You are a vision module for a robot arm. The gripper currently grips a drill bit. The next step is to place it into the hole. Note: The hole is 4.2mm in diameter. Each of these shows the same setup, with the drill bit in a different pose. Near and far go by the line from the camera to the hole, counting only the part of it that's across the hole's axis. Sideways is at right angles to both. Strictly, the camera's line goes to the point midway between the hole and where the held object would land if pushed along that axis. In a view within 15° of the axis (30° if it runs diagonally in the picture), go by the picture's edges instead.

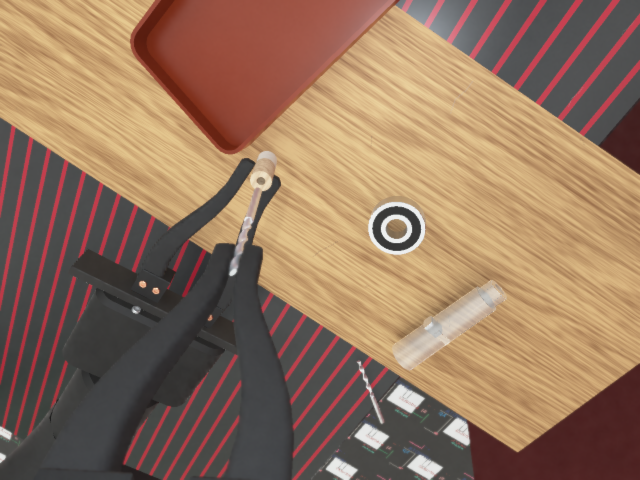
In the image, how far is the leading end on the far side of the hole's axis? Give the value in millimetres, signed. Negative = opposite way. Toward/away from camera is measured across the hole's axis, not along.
0.0
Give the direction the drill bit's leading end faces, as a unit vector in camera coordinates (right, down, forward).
[0.01, -0.53, 0.85]

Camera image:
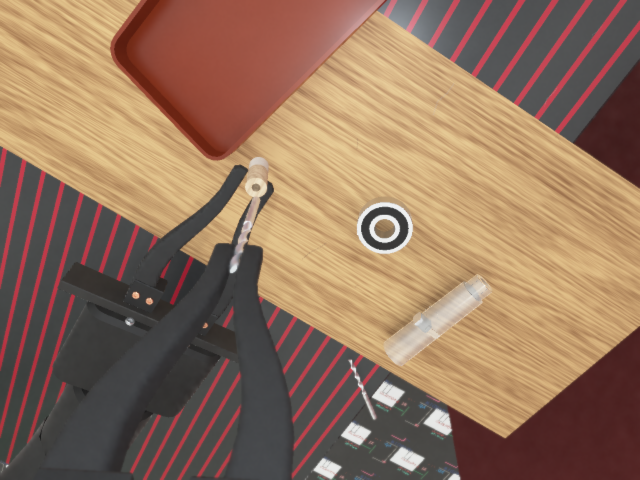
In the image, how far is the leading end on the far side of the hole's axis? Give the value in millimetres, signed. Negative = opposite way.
1.1
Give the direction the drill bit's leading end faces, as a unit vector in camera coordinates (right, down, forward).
[-0.01, -0.45, 0.89]

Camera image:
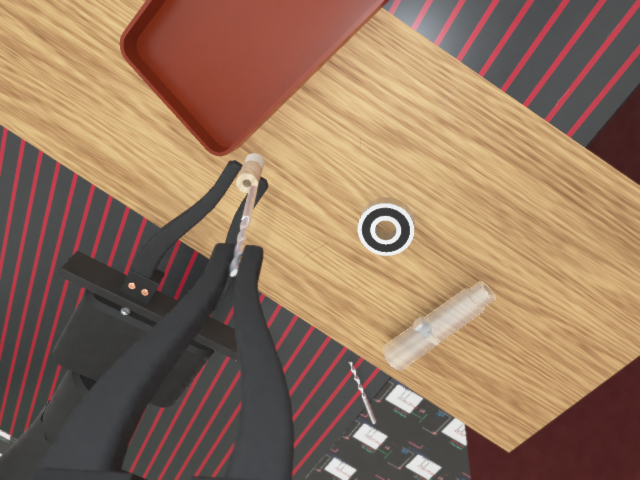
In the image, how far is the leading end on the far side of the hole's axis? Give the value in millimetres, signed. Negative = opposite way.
-4.2
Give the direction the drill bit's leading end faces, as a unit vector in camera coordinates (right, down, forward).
[-0.03, -0.55, 0.84]

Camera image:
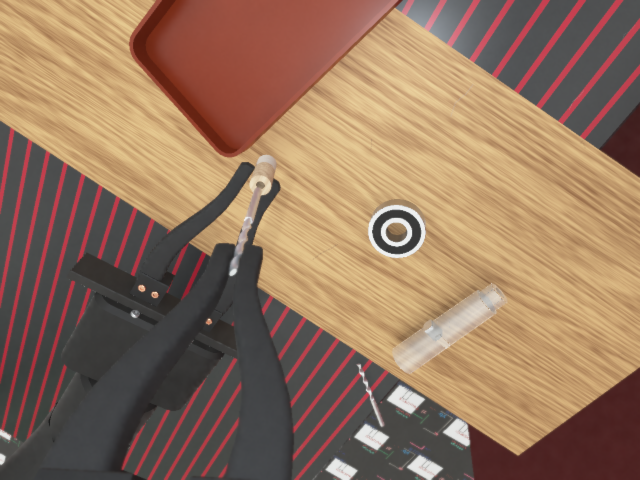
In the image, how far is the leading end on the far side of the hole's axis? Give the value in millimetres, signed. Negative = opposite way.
-1.3
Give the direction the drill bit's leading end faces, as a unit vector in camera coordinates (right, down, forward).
[0.01, -0.53, 0.85]

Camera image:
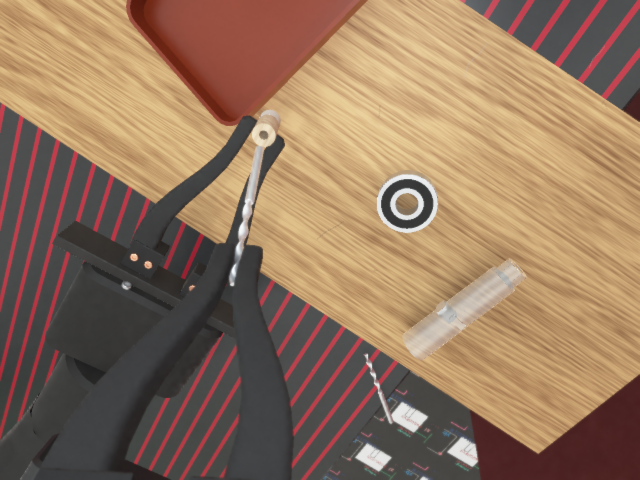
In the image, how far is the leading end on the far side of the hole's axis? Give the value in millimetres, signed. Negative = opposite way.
2.3
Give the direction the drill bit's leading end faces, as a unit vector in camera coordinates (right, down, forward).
[0.07, -0.85, 0.52]

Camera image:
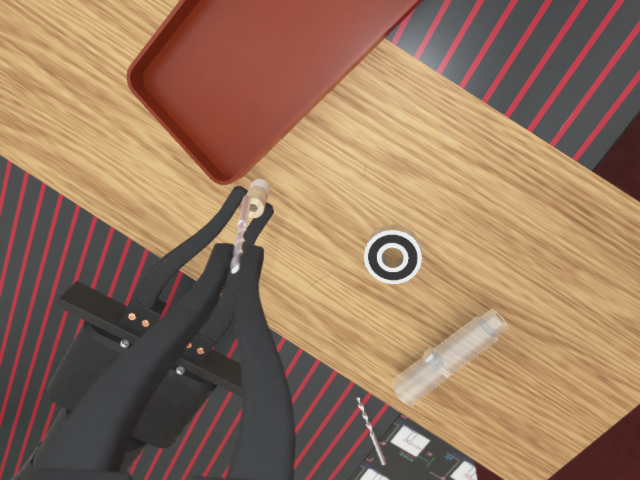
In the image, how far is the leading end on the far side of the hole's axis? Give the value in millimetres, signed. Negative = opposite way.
-4.5
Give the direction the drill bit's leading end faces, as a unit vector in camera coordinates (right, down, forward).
[-0.09, -0.46, 0.88]

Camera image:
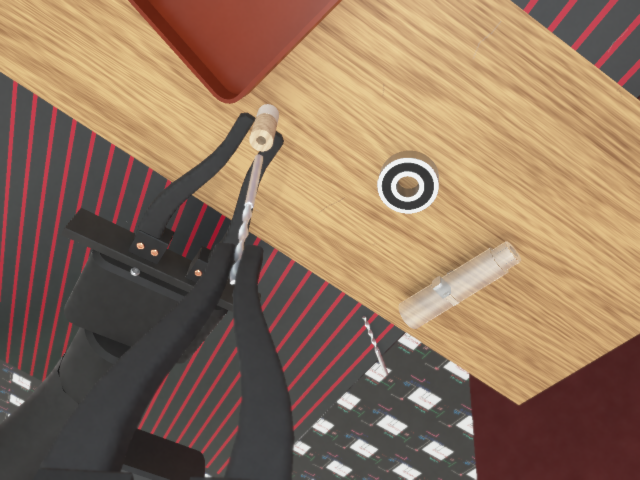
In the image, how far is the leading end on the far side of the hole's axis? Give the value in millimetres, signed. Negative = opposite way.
4.2
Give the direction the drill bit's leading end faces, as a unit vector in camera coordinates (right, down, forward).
[0.05, -0.79, 0.61]

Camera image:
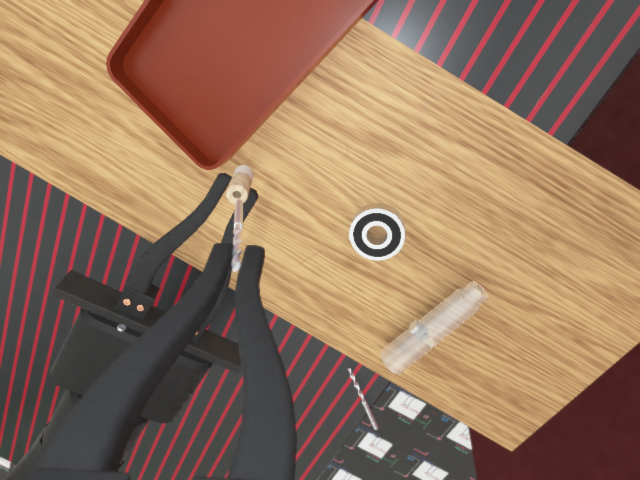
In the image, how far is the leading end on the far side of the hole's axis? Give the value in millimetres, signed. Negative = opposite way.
-2.4
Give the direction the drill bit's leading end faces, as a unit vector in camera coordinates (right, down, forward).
[-0.15, -0.42, 0.89]
